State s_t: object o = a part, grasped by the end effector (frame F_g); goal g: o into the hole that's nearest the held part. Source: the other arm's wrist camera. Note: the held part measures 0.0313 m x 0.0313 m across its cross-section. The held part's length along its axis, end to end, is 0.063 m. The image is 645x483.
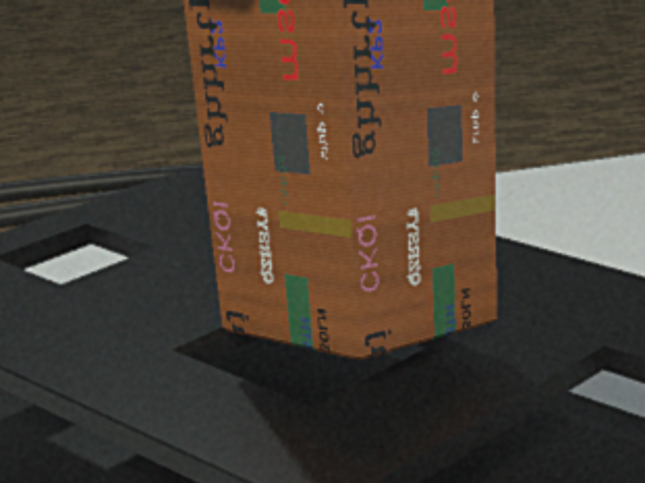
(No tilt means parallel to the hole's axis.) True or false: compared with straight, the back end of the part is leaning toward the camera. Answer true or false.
false
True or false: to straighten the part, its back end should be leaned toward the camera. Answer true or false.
true
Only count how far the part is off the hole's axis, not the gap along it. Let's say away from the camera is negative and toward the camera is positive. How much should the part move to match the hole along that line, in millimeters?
-8.9 mm
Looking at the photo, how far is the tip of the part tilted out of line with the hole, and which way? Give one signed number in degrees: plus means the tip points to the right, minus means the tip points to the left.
-2.4°
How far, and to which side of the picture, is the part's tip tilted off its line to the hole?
2.4° to the left
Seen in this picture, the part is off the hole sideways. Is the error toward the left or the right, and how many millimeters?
Toward the right, 7.8 mm
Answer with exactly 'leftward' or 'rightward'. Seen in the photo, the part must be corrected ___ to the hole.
leftward
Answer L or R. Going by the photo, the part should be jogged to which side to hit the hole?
L
